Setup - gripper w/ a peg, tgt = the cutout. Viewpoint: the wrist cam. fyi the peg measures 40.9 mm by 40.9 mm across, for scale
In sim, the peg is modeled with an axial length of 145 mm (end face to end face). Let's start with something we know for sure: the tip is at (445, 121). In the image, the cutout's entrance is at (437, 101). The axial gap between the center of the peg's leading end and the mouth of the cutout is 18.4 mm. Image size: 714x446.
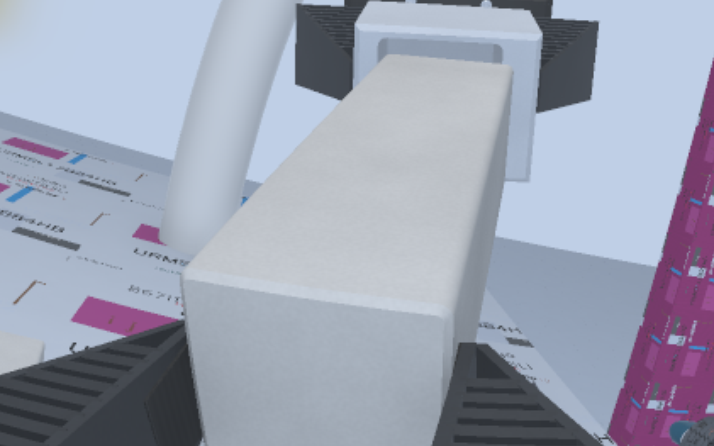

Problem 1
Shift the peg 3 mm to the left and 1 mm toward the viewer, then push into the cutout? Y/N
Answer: No. Swing the peg's rear end 7.9° to the right, pivoting on its tip. Then make that move, and push it straight in.
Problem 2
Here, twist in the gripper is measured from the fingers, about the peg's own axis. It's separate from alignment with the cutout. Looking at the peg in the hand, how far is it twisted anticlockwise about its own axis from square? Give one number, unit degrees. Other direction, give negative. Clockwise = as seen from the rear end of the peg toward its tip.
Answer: -4.5
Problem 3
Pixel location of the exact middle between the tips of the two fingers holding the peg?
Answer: (331, 375)
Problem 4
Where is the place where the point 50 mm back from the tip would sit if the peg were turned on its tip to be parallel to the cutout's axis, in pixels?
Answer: (444, 181)
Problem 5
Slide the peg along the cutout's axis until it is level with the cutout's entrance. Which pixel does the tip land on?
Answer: (445, 104)
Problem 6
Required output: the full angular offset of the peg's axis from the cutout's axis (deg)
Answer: 7.9°
